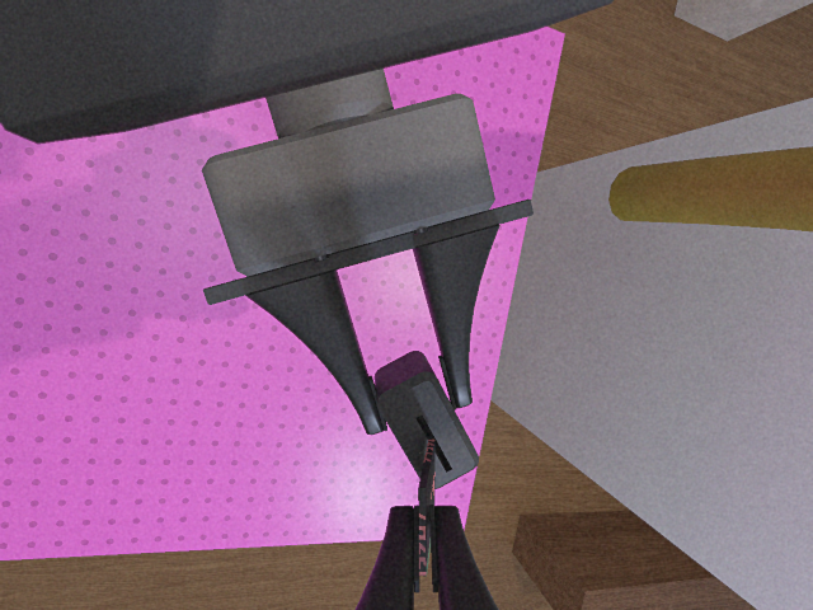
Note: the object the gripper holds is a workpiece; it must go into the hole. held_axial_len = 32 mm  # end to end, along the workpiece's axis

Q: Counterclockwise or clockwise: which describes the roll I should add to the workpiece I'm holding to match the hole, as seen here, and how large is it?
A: Counterclockwise, 27°.
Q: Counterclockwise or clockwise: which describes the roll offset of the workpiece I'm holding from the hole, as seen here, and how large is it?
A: Clockwise, 27°.
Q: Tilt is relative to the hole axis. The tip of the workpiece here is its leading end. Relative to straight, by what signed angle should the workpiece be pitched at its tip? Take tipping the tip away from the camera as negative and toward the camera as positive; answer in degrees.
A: +12°
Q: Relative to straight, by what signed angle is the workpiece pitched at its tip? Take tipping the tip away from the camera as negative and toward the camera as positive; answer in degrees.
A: -12°
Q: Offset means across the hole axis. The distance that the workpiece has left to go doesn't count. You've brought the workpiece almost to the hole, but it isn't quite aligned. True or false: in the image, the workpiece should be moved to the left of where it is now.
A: False
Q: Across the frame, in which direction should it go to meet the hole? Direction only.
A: right
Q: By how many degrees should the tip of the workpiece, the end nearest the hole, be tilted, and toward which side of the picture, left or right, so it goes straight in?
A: 12° to the left
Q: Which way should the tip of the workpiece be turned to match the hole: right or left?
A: Left
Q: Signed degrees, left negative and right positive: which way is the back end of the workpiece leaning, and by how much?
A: -12°
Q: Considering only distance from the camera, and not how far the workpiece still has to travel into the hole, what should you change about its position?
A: Move it closer to the camera
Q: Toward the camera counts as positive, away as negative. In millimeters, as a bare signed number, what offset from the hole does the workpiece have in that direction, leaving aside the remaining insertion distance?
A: -7.2
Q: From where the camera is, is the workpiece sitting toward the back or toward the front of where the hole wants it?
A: back
